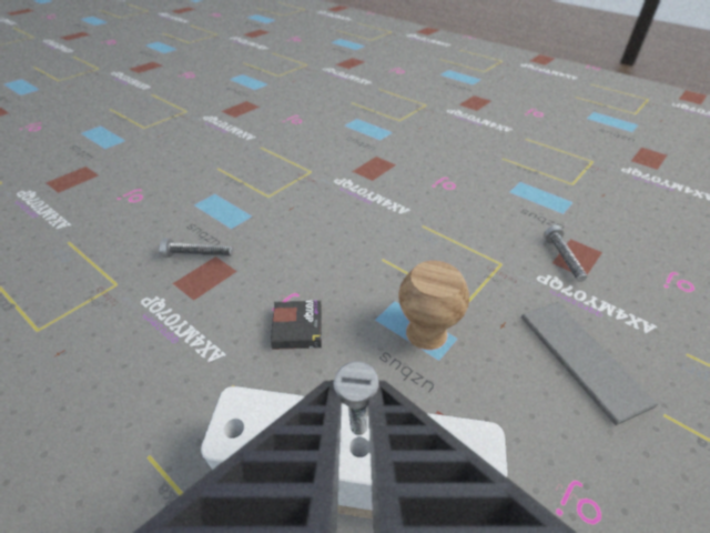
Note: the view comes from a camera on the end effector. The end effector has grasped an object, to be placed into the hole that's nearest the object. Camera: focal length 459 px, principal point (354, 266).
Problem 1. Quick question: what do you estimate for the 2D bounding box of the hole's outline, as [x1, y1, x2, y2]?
[349, 436, 370, 458]

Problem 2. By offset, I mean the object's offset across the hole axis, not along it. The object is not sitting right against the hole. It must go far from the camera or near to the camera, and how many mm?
Near to the camera, by 2.6 mm.

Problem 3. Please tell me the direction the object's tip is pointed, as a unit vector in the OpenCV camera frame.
[0.03, 0.57, 0.82]

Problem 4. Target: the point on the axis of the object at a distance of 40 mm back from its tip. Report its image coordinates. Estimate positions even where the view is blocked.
(356, 382)

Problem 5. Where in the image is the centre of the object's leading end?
(358, 427)

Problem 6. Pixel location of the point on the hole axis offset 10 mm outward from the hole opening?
(360, 435)

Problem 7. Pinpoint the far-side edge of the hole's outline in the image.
(360, 436)

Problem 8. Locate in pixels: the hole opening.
(359, 447)

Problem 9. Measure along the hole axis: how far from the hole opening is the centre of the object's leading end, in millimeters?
10.4 mm

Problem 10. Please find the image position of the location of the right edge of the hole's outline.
(370, 447)

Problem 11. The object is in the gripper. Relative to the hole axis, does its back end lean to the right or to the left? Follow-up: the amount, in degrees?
Left, 1°

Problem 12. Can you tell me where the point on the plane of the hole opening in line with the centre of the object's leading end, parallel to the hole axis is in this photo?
(358, 439)

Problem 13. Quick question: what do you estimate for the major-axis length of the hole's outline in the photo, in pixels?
22 px

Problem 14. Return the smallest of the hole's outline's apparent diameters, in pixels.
21 px

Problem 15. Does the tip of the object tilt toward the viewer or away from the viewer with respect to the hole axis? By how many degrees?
Away, 7°

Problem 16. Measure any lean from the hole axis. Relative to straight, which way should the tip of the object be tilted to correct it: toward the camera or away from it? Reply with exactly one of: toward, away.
toward
